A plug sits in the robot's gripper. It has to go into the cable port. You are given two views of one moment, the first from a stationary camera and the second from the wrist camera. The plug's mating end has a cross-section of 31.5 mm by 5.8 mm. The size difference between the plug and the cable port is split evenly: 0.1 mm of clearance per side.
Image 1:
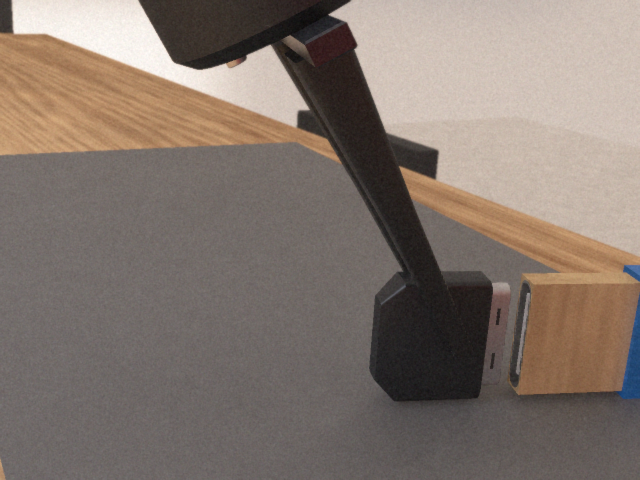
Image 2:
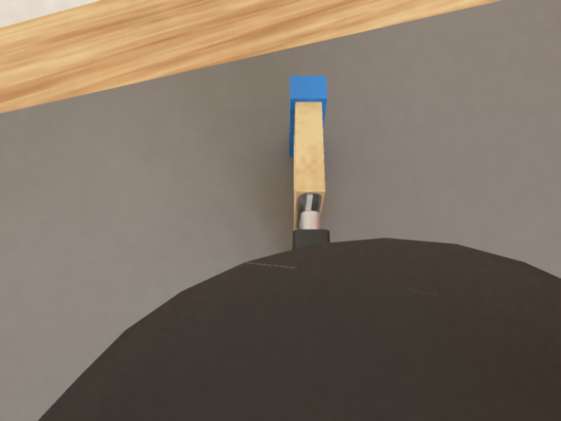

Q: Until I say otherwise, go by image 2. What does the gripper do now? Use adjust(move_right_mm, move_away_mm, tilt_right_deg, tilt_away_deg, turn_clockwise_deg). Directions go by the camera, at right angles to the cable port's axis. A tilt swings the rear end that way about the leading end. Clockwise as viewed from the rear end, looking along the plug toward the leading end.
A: adjust(0.1, 0.1, 0, 0, 0)
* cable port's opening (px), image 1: [519, 334]
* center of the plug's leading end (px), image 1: [501, 334]
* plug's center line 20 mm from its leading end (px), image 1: [435, 336]
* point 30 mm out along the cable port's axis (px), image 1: [420, 336]
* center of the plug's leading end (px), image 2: [308, 228]
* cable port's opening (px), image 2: [308, 213]
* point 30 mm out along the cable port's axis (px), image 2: [310, 302]
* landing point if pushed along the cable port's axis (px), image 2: [307, 213]
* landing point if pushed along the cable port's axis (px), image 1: [519, 334]
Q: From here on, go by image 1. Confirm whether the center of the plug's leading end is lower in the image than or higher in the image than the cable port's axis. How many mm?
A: 0.1 mm higher
